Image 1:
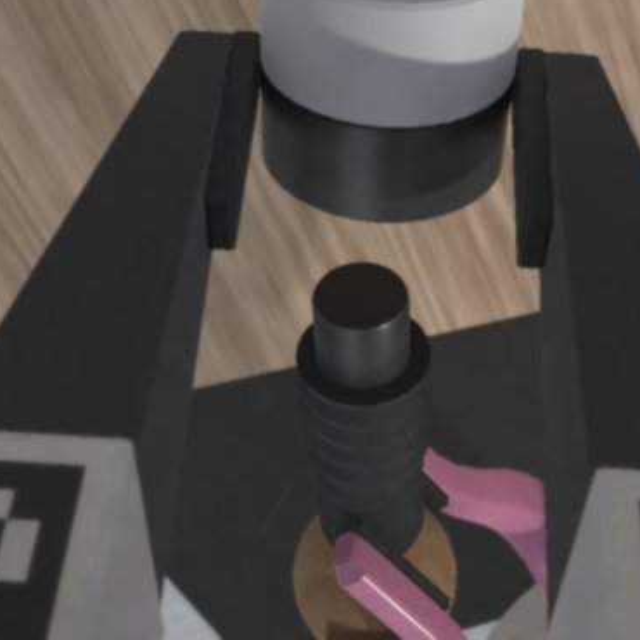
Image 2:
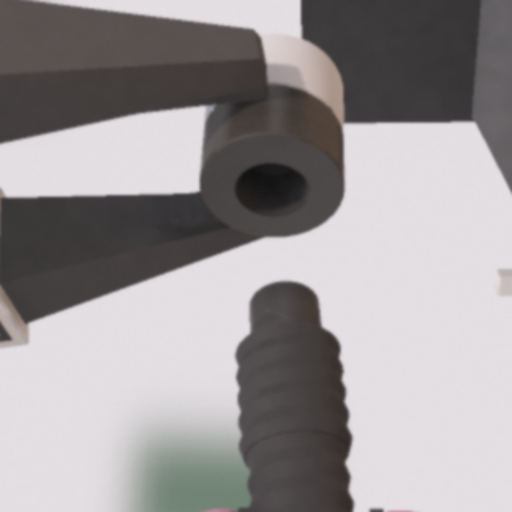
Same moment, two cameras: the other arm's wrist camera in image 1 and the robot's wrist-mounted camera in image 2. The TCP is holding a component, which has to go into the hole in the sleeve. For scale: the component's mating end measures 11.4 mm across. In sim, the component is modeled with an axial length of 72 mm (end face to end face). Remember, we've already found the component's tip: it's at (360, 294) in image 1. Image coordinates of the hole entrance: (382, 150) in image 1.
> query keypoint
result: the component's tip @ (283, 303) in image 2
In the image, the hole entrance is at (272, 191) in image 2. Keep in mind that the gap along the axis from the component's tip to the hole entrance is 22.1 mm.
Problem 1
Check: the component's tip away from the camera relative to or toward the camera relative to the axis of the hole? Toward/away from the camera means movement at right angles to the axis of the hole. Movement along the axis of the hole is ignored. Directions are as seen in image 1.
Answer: away
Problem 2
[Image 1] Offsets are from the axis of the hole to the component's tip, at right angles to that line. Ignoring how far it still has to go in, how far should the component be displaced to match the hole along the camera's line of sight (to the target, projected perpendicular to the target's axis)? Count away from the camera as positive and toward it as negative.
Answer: -2.3 mm
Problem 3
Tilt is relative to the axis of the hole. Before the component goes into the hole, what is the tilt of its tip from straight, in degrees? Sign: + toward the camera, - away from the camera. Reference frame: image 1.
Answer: +5°
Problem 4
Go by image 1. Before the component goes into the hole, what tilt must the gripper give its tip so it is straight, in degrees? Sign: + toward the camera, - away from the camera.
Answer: -5°
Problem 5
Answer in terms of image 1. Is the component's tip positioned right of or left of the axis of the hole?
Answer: left
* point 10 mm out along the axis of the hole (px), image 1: (377, 226)
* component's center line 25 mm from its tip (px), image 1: (367, 430)
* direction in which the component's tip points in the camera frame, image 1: [-0.03, -0.74, -0.67]
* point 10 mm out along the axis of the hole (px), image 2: (270, 237)
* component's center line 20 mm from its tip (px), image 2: (293, 410)
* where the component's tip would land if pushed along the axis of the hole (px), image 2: (286, 197)
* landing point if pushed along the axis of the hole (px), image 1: (368, 137)
